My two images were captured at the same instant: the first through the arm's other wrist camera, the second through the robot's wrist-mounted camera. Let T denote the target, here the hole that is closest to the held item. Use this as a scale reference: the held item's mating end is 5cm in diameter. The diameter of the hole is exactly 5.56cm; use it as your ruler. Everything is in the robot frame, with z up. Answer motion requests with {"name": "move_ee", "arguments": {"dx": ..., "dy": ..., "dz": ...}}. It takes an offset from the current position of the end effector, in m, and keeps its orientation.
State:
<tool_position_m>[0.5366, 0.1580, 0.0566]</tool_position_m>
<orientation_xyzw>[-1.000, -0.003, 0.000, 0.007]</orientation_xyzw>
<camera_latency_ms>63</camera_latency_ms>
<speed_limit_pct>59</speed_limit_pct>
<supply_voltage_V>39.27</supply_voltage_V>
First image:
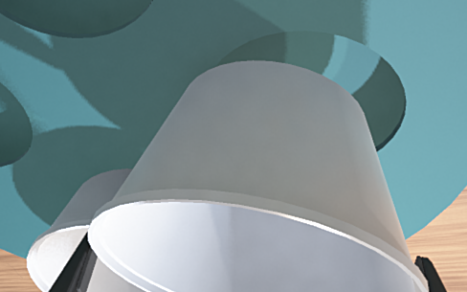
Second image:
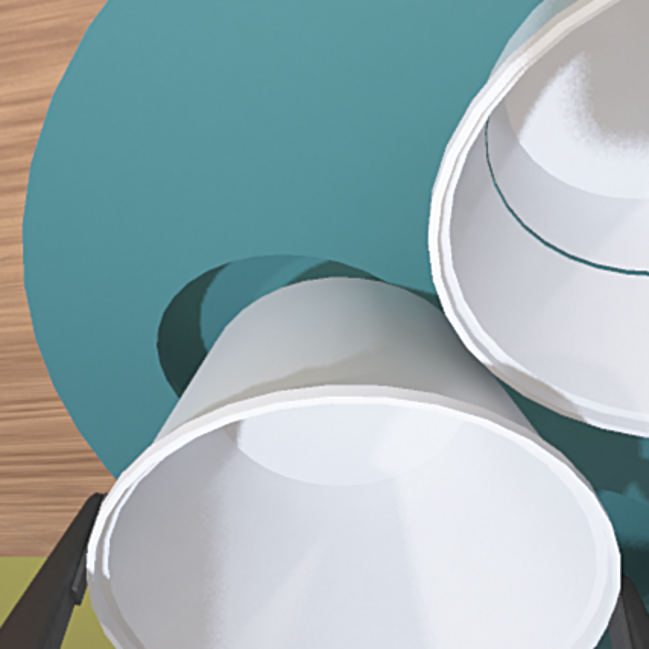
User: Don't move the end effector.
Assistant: {"name": "move_ee", "arguments": {"dx": 0.0000, "dy": 0.0000, "dz": 0.0000}}

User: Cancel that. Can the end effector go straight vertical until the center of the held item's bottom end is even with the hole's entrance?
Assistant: {"name": "move_ee", "arguments": {"dx": 0.0000, "dy": 0.0000, "dz": -0.0044}}
